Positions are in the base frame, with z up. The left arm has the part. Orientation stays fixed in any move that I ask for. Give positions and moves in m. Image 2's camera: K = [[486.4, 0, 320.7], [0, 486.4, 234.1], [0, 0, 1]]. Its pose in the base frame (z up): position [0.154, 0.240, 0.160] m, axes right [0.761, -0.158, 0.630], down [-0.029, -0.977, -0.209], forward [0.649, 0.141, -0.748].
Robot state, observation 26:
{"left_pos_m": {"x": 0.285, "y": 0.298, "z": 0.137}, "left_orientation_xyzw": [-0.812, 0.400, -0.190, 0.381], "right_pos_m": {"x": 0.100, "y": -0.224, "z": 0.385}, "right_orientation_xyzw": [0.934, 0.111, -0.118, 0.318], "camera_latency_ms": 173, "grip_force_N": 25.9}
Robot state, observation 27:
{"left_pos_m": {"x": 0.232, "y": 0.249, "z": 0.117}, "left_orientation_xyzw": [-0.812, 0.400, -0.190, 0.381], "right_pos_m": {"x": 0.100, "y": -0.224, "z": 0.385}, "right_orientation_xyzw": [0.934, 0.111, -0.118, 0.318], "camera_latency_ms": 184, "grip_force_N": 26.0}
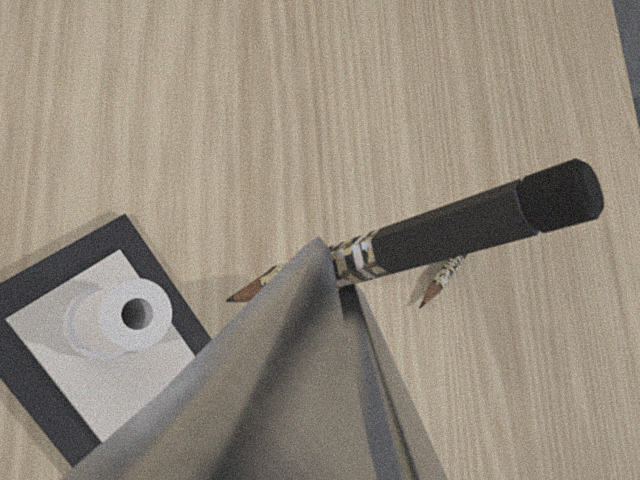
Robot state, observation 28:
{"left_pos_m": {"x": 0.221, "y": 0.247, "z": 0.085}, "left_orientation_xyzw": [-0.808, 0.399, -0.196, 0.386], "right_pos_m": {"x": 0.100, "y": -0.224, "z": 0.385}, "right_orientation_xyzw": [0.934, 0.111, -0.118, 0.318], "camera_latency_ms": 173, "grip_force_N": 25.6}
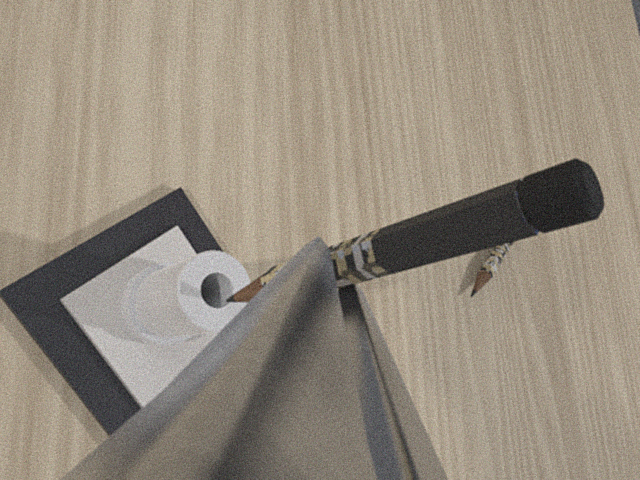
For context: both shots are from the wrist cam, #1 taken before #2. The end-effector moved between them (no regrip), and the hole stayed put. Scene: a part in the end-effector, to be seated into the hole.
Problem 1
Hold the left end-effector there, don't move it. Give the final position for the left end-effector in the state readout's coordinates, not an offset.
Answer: {"x": 0.221, "y": 0.247, "z": 0.085}
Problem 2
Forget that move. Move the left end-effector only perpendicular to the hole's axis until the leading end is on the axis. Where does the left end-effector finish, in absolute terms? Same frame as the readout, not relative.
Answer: {"x": 0.220, "y": 0.250, "z": 0.085}
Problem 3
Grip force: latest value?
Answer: 25.6 N
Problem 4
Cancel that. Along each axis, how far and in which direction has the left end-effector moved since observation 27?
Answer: {"x": -0.011, "y": -0.002, "z": -0.032}
